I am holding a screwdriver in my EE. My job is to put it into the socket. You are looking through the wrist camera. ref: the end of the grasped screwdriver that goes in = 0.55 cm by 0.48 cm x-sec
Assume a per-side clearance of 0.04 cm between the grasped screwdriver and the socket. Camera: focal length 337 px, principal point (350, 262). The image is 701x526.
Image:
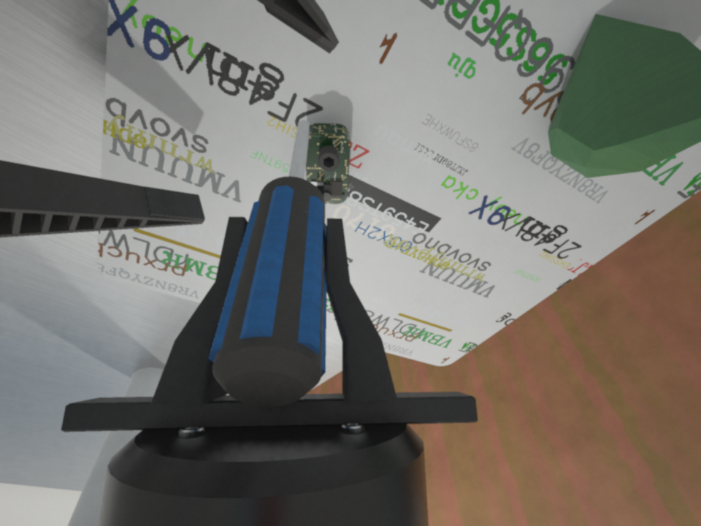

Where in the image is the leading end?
(303, 125)
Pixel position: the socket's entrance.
(328, 162)
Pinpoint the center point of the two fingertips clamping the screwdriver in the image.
(288, 226)
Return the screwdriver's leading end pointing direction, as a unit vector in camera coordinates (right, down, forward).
[-0.04, -0.70, 0.71]
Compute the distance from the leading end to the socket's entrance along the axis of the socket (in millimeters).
7.9 mm
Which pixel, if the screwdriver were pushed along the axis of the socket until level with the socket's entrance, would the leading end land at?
(304, 118)
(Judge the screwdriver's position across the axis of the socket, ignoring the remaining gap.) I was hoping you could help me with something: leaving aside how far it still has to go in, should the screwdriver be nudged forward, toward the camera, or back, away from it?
back
